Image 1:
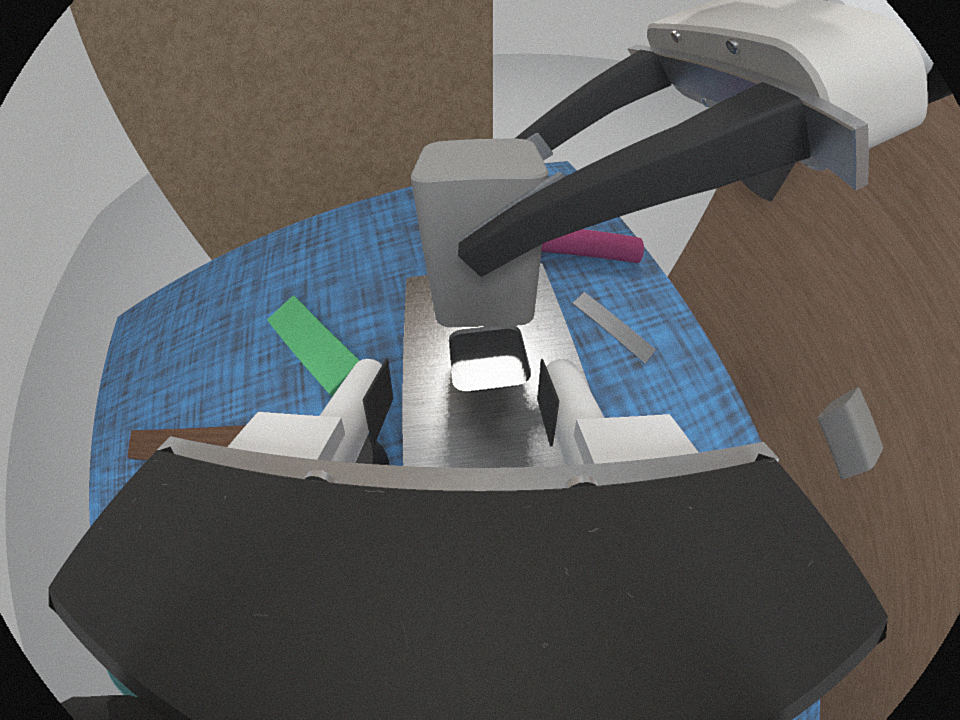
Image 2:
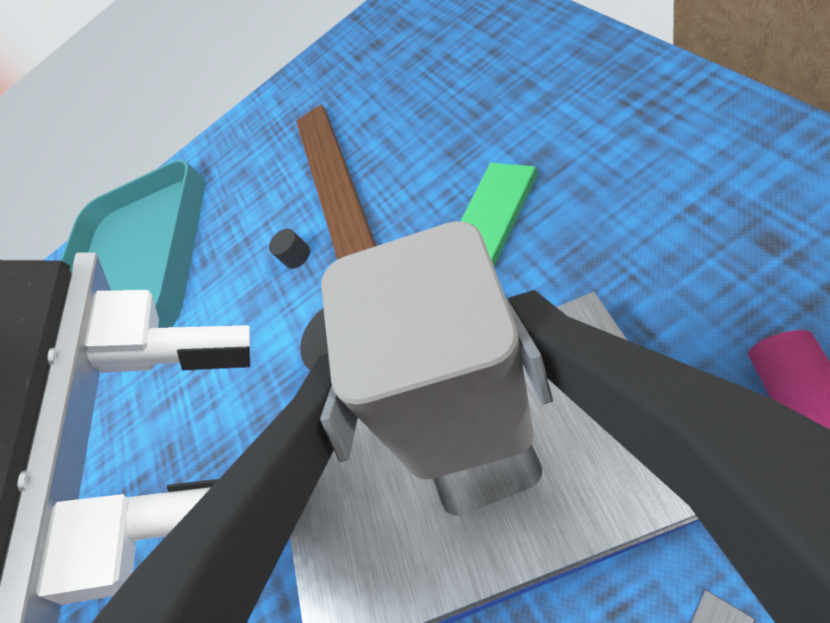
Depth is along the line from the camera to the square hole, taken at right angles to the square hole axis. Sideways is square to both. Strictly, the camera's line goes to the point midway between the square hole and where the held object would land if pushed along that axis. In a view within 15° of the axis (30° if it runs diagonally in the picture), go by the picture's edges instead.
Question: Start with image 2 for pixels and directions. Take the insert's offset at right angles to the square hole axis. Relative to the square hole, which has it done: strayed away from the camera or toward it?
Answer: away
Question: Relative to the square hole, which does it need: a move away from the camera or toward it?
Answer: toward
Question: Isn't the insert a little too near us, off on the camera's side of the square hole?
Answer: No
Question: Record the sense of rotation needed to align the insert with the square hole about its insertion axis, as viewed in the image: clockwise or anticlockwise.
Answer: anticlockwise
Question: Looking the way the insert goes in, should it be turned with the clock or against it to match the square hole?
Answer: Against it
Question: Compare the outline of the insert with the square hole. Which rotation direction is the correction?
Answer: Counterclockwise
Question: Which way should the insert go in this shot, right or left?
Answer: It should go left.
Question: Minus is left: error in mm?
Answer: 0.7 mm
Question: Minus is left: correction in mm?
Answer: -0.7 mm
